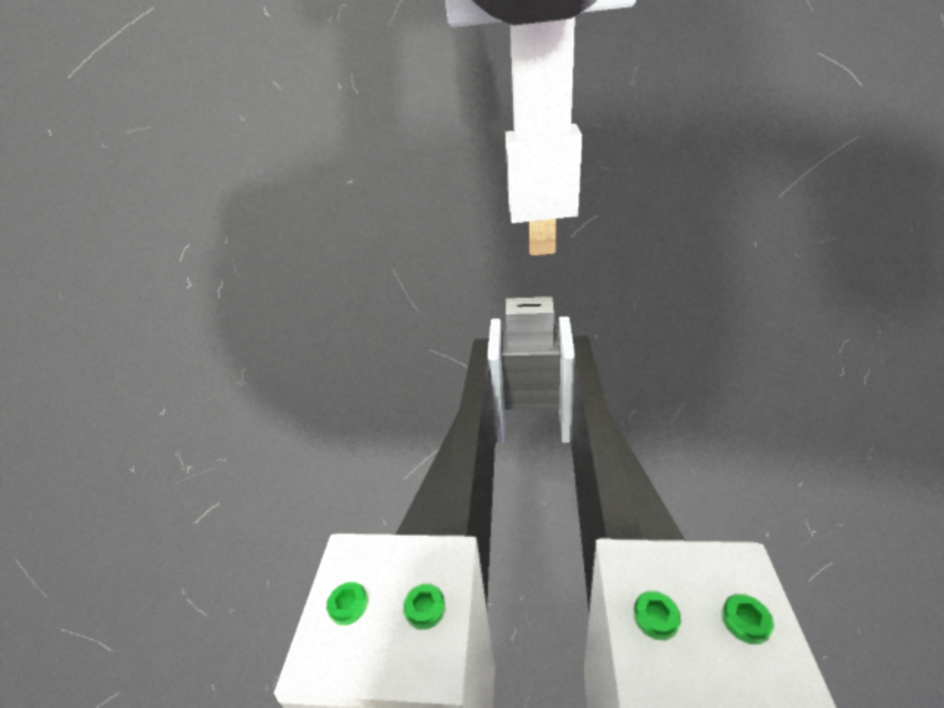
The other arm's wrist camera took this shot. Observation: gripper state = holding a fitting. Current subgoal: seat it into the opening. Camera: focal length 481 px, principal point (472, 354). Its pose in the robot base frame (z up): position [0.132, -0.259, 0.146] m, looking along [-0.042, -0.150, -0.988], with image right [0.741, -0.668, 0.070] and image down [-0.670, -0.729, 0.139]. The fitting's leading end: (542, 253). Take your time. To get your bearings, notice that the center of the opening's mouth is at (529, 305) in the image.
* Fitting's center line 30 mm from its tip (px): (542, 67)
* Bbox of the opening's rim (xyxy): [517, 303, 541, 307]
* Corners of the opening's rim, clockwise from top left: (517, 304), (541, 303), (541, 306), (517, 307)
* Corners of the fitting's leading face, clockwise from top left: (529, 253), (555, 250), (555, 253), (530, 255)
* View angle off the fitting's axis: 58°
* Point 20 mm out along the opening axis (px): (526, 209)
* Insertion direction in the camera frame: [0.10, 0.76, 0.65]
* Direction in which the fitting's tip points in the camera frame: [0.10, 0.72, 0.69]
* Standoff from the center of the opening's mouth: 11.5 mm
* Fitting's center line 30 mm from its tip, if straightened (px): (541, 64)
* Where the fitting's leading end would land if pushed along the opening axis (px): (542, 304)

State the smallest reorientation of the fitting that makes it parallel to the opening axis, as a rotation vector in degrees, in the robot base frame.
[-2, 2, -1]

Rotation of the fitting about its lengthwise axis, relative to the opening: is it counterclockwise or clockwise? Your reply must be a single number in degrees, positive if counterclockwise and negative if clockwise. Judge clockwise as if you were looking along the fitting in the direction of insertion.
6

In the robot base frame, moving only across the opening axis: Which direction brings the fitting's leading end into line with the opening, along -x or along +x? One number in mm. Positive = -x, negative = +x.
2.0

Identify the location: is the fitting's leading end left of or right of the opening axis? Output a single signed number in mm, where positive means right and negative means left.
2.7

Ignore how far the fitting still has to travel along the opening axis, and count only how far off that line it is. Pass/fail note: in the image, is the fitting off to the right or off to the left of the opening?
Off to the right

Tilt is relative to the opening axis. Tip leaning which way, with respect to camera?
Away from the camera.

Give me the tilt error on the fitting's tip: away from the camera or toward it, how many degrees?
Away from the camera, 3°

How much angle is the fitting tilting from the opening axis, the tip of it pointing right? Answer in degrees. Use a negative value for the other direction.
0

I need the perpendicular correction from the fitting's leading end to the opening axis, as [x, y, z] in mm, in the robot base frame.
[-2.0, 1.7, -0.5]
